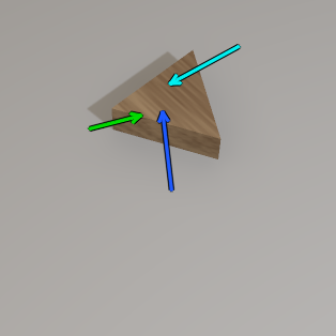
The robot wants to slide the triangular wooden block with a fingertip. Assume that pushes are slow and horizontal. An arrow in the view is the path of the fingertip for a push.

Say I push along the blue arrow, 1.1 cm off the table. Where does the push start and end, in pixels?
From (171, 189) to (162, 112)

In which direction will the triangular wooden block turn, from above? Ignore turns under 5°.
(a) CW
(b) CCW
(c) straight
a
